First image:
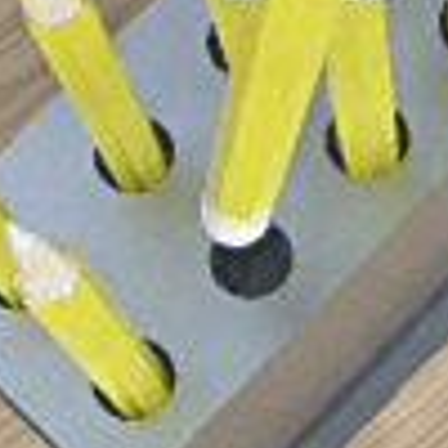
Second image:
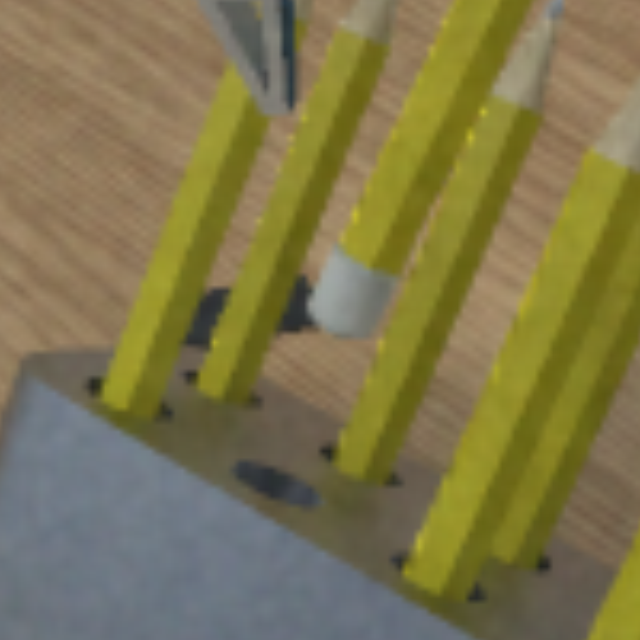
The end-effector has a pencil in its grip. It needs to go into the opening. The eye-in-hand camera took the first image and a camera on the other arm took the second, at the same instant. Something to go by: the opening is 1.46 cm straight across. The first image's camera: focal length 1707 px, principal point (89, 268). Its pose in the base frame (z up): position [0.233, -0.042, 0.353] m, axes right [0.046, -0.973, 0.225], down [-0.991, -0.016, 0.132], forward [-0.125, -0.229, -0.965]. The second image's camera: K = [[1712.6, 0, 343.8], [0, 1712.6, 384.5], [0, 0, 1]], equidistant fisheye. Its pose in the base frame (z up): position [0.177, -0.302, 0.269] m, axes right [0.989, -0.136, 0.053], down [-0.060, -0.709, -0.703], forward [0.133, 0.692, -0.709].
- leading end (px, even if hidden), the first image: (234, 215)
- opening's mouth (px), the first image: (251, 258)
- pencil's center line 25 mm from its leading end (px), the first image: (248, 162)
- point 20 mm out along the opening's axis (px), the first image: (236, 221)
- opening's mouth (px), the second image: (277, 484)
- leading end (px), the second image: (337, 324)
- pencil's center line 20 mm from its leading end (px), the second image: (394, 206)
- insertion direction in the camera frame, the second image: [-0.37, 0.90, 0.24]
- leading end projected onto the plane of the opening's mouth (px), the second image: (271, 484)
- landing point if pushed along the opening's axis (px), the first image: (253, 263)
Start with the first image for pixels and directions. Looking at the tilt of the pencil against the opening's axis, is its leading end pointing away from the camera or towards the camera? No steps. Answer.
away
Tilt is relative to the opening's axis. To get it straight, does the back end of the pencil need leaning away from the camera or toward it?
Away from the camera
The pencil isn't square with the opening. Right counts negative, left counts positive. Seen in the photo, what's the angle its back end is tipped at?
-11°
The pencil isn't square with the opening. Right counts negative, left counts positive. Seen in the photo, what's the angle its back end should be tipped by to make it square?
11°
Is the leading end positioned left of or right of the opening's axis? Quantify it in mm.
0.1 mm right
